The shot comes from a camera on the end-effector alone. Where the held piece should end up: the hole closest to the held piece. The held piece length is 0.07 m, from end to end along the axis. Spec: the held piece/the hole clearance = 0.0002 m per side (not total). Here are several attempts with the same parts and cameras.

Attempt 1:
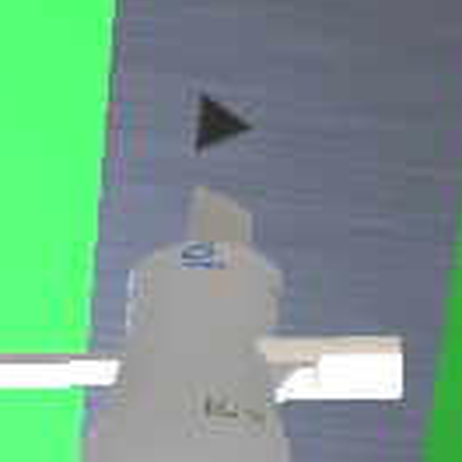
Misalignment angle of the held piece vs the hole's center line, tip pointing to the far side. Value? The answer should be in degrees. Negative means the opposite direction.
-1
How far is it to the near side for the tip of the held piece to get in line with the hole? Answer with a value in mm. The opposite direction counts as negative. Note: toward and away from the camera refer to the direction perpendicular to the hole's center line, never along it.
-0.5
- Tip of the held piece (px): [215, 211]
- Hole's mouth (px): [216, 124]
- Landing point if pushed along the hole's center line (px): [235, 124]

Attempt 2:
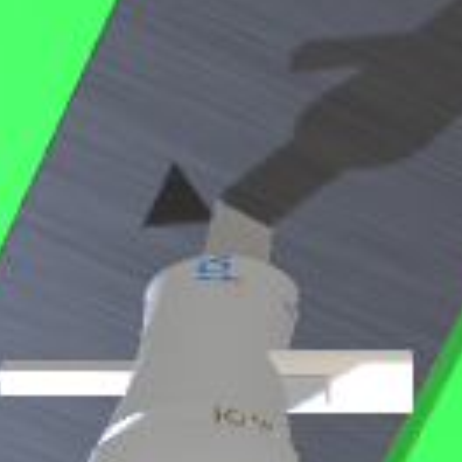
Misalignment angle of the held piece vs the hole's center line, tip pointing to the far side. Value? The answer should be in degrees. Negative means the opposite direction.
-3
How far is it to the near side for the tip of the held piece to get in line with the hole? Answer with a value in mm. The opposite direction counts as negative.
3.1
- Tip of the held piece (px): [235, 228]
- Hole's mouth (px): [178, 203]
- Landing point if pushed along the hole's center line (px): [235, 227]

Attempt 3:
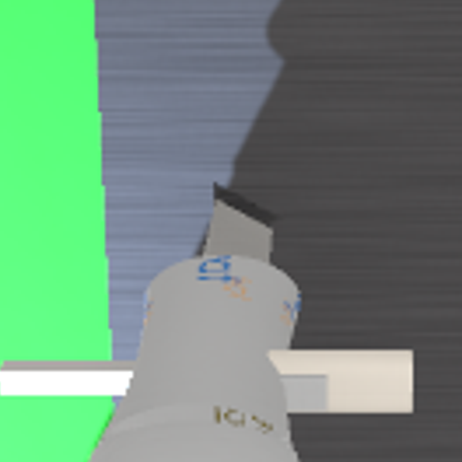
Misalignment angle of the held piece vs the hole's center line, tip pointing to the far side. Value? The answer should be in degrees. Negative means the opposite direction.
0
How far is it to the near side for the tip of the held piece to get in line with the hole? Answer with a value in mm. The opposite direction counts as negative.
0.0
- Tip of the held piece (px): [235, 228]
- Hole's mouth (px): [237, 218]
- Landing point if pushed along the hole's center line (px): [237, 218]

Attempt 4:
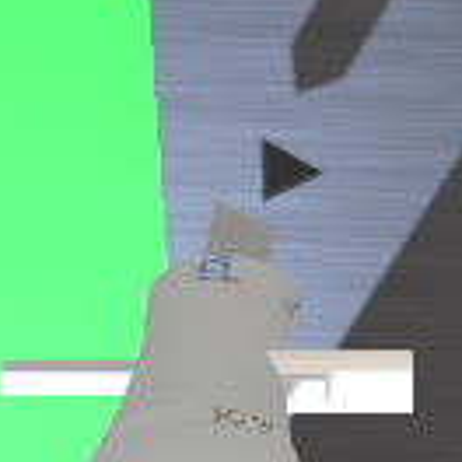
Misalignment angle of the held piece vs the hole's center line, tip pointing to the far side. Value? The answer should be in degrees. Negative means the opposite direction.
11
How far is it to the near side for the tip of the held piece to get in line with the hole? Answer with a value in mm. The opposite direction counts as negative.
1.1
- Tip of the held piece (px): [235, 228]
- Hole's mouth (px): [282, 170]
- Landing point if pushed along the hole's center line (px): [255, 171]

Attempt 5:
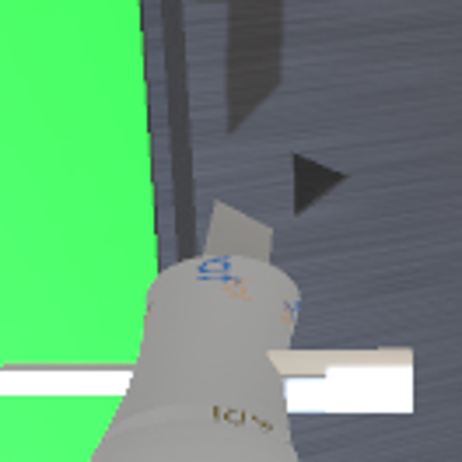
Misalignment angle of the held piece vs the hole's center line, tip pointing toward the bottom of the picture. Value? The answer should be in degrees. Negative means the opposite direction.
-1
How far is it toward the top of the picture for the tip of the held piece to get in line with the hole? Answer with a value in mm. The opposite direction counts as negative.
0.3
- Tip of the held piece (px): [235, 228]
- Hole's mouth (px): [313, 181]
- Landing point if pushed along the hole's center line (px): [204, 197]

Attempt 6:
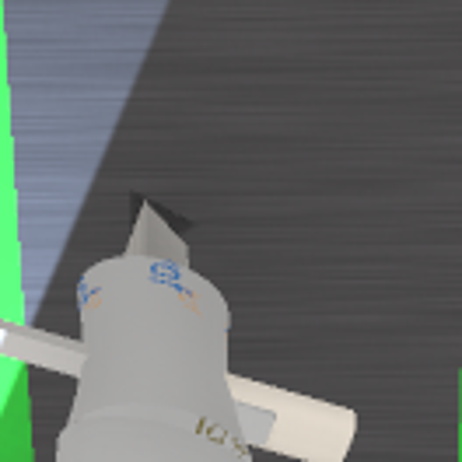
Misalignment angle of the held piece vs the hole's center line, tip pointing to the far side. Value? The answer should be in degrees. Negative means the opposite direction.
2
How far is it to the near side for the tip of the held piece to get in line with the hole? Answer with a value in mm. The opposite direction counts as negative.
0.1
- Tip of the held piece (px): [151, 234]
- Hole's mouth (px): [153, 225]
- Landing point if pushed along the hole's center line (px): [153, 227]

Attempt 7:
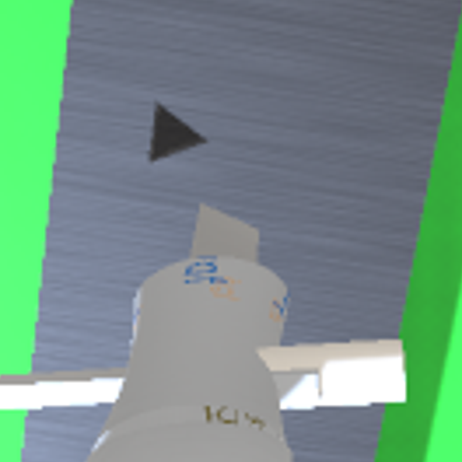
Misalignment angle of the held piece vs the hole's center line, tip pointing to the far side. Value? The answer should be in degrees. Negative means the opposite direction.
1
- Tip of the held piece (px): [222, 231]
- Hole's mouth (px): [171, 135]
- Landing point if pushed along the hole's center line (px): [239, 148]
